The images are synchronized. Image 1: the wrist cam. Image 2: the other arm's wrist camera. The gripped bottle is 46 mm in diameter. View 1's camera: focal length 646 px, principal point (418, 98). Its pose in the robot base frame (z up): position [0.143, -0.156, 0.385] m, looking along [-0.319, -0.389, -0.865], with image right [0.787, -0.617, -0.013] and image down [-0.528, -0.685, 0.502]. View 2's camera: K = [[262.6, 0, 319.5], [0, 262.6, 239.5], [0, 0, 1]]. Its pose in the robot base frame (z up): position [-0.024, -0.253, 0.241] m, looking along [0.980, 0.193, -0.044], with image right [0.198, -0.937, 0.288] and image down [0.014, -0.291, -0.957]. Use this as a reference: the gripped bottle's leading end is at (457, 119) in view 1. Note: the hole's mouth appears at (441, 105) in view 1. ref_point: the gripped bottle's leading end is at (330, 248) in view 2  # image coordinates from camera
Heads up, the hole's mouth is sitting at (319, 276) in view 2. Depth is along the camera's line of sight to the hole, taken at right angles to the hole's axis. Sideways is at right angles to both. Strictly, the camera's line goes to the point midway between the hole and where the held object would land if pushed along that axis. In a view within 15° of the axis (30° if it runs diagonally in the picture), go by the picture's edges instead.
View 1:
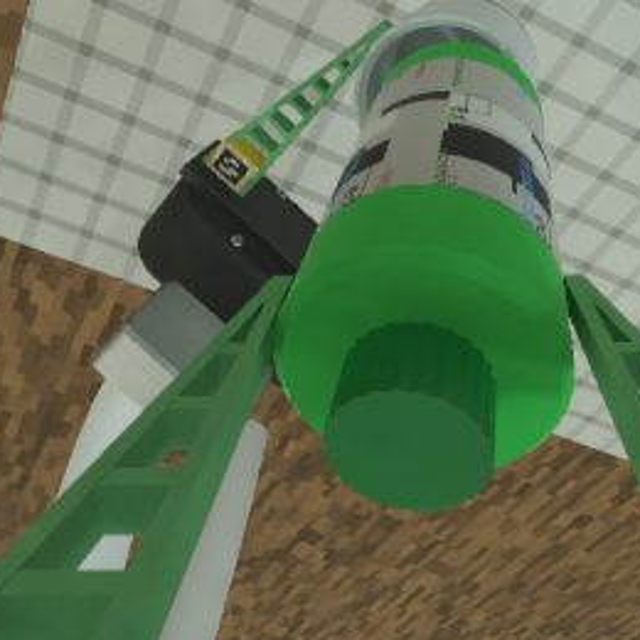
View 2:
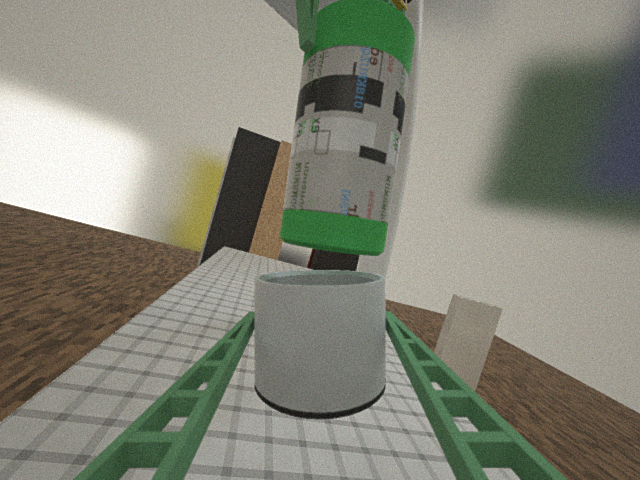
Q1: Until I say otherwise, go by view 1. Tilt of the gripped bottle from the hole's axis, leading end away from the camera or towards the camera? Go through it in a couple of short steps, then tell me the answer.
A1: If it were straight, the gripped bottle would be seen about 20° from end-on
It's seen about 26° from end-on
Its tail end leans 26 - 20 = 6° away from the camera, so its leading end points towards the camera
Final answer: Towards
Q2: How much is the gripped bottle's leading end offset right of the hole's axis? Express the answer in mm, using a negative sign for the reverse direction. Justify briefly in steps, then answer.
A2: Leading end at (457, 119), hole at (441, 105)
Gap along the axis ≈ 11.9 mm
Pushed straight in, it lands at (463, 106)
Its miss has a component of 20.2 px right
Scale that way ≈ 3.4 px/mm
Offset = 20.2 / 3.4 = 5.9 mm
Final answer: +5.9
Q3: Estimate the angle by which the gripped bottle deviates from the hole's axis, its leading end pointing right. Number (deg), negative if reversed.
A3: -7
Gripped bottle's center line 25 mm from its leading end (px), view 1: (451, 163)
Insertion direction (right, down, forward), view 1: [0.19, -0.28, 0.94]
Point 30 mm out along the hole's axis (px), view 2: (319, 205)
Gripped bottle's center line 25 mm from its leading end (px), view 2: (338, 192)
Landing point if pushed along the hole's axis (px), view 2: (330, 274)
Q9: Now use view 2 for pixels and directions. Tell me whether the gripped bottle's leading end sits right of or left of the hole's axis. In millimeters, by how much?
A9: 4.8 mm right
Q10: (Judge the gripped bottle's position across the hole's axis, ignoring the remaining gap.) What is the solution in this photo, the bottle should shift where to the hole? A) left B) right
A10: A
